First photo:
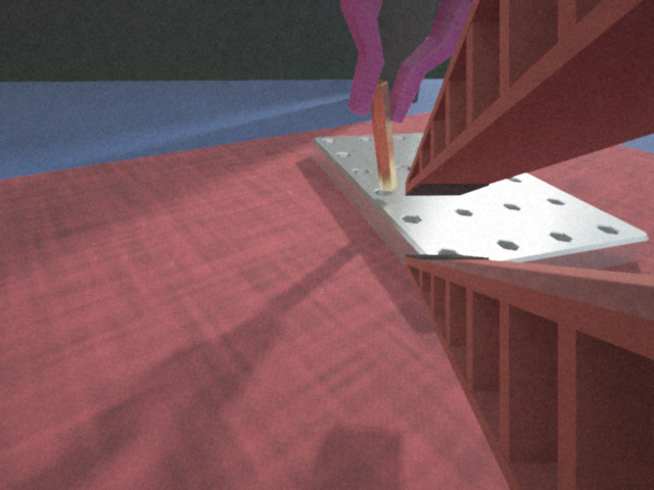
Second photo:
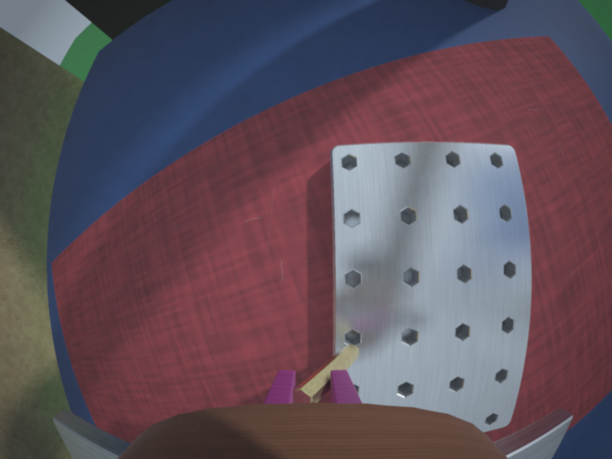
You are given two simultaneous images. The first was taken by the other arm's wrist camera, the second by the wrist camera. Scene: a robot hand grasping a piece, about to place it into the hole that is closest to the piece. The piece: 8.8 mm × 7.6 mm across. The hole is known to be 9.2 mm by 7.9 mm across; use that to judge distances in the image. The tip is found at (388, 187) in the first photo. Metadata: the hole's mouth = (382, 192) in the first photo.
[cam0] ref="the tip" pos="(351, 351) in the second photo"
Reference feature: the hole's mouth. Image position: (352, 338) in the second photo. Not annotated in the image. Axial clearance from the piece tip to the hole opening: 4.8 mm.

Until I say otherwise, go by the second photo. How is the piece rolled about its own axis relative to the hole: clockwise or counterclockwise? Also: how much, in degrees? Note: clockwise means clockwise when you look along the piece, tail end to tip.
0°

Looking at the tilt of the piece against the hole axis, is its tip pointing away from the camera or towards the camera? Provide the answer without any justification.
towards

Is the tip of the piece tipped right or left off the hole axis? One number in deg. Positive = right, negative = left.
15

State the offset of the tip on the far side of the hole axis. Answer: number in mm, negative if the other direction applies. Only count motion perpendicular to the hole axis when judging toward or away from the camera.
5

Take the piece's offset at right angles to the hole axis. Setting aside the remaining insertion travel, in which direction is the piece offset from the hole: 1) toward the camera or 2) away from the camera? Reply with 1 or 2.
2
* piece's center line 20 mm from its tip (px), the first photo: (384, 151)
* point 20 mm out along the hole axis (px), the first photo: (388, 155)
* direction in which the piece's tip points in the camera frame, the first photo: [0.19, 0.79, 0.58]
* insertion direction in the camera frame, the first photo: [-0.05, 0.85, 0.52]
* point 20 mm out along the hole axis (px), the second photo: (350, 351)
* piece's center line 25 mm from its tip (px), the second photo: (332, 370)
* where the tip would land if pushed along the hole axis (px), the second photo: (352, 348)
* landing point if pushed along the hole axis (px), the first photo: (387, 196)
